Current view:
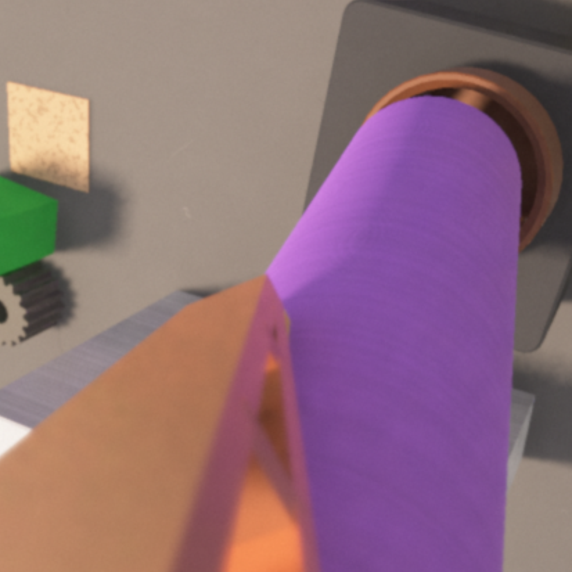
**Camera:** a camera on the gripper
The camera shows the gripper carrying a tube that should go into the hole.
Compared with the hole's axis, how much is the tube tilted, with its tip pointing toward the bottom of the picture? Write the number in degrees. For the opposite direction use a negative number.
-8
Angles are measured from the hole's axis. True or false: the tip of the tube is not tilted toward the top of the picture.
False
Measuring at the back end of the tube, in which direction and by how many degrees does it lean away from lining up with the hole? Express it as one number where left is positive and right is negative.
-11°
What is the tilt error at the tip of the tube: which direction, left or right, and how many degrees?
Left, 11°
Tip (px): (429, 183)
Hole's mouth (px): (446, 178)
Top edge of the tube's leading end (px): (432, 96)
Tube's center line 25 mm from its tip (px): (414, 230)
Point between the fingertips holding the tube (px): (321, 471)
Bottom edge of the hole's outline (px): (441, 261)
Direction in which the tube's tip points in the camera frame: [0.24, -0.45, 0.86]
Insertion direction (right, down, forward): [0.42, -0.29, 0.86]
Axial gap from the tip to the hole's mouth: 8 mm
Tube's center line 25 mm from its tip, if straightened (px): (391, 210)
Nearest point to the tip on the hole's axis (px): (436, 185)
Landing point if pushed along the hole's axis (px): (439, 177)
